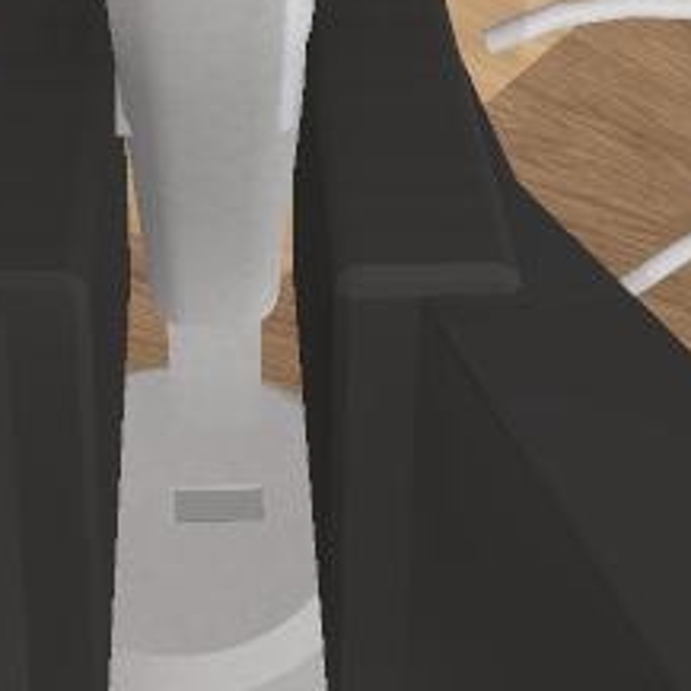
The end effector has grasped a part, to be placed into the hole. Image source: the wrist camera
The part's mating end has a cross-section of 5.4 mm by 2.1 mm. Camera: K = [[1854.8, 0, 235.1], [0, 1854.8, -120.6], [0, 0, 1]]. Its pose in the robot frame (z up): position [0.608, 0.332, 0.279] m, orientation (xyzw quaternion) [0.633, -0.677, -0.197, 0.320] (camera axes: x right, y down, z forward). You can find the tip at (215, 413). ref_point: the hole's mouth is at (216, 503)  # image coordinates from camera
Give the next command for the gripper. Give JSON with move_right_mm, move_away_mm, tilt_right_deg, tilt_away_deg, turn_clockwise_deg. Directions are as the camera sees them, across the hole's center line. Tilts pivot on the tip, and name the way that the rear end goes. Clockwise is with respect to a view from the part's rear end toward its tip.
{"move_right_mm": 0.0, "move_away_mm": 0.0, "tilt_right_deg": 0, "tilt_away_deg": 10, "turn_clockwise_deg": 0}
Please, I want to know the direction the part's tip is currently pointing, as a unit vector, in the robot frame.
[-1.00, -0.01, -0.04]
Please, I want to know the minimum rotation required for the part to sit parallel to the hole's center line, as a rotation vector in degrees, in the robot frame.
[0, 10, -2]
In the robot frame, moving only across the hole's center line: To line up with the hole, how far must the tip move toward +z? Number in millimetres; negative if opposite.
0
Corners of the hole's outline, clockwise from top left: (173, 488), (259, 487), (260, 517), (173, 519)
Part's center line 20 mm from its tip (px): (213, 231)
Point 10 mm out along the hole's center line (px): (215, 402)
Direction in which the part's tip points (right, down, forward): [0.00, 0.70, 0.71]
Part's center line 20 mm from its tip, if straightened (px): (213, 181)
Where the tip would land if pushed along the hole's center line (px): (216, 503)
